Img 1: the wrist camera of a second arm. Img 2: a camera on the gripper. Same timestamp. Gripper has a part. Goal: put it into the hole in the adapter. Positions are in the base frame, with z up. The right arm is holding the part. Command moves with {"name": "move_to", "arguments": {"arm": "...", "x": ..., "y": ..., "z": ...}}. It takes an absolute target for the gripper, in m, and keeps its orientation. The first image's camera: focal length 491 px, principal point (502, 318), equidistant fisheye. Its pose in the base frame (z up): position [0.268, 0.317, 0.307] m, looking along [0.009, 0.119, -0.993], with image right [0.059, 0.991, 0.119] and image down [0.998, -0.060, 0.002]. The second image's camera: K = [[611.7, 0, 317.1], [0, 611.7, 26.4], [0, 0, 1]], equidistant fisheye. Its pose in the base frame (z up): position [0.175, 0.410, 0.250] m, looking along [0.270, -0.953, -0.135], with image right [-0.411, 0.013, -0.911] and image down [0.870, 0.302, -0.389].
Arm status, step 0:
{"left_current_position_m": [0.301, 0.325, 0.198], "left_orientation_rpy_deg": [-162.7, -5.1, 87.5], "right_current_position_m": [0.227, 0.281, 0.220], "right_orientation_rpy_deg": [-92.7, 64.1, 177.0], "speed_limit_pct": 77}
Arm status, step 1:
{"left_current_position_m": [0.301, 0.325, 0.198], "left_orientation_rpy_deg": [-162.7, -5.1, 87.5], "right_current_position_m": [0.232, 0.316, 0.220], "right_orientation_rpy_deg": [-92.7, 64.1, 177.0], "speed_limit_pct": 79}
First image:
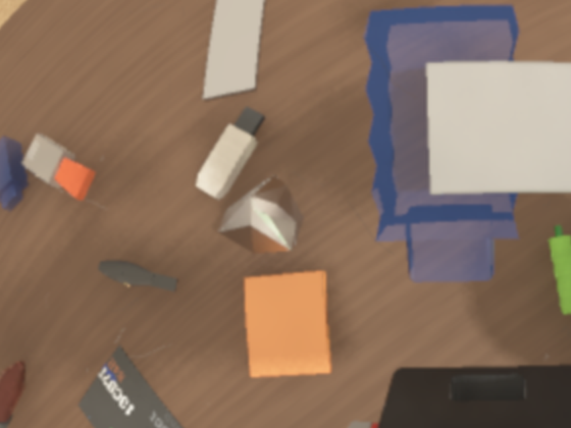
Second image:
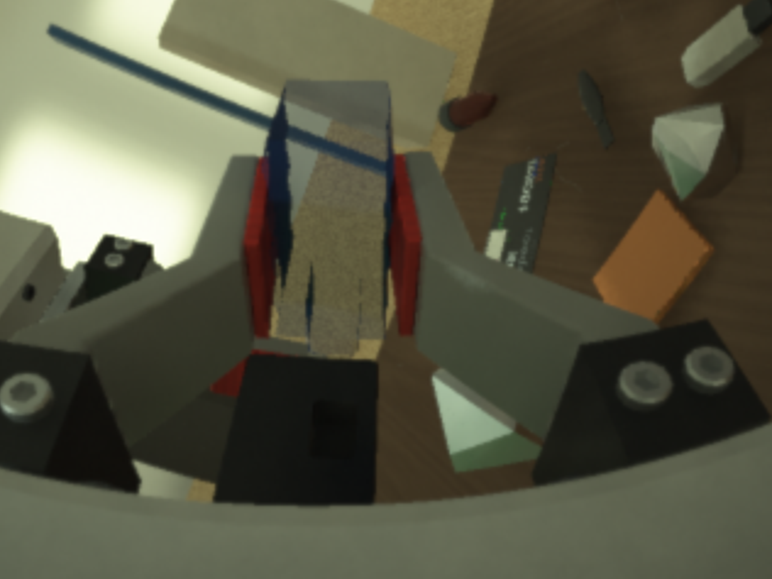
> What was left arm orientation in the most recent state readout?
[-162.7, -5.1, 87.5]
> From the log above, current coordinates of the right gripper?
[0.232, 0.316, 0.220]
